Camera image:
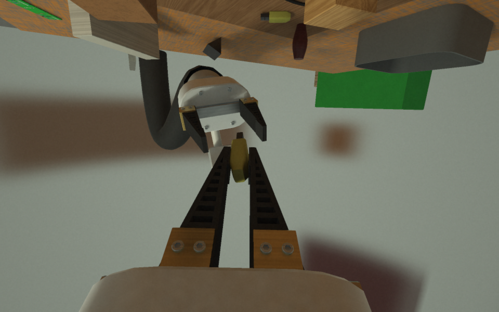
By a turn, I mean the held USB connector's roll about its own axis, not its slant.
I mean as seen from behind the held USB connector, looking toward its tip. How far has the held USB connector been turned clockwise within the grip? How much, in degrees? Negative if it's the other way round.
-10

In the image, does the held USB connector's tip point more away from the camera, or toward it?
away

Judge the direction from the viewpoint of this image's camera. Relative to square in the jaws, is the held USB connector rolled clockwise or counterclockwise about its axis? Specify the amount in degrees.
counterclockwise, 10 degrees
